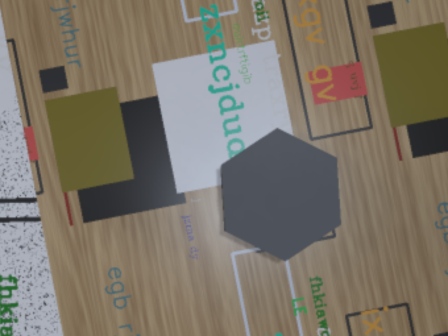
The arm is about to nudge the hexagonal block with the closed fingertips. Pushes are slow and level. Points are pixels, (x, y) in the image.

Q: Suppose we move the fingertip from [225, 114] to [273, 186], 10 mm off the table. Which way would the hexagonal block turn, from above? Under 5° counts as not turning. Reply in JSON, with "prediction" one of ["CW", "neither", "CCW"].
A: {"prediction": "neither"}
